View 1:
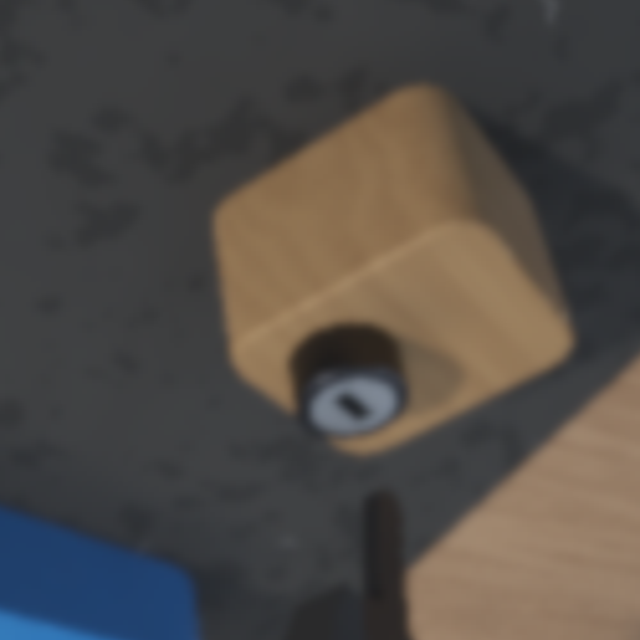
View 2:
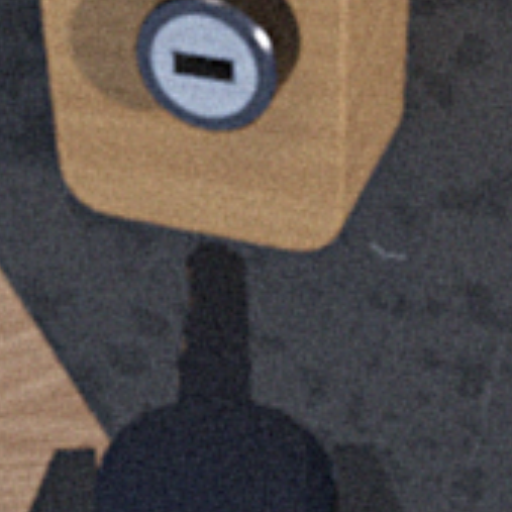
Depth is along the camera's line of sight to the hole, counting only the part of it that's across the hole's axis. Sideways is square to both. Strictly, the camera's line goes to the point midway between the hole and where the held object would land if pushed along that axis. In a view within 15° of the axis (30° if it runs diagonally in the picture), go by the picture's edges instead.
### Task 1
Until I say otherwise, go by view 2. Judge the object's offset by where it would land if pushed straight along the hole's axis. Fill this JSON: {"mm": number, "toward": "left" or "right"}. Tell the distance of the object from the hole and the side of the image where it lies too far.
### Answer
{"mm": 13, "toward": "right"}
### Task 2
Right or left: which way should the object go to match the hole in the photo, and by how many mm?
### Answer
Left, 13 mm
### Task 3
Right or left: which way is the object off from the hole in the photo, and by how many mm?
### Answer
Right, 13 mm
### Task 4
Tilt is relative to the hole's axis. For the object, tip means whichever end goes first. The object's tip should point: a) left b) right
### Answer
b
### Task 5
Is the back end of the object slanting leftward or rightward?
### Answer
It slants rightward.
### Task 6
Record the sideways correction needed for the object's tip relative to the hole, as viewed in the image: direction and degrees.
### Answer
Right, 20°
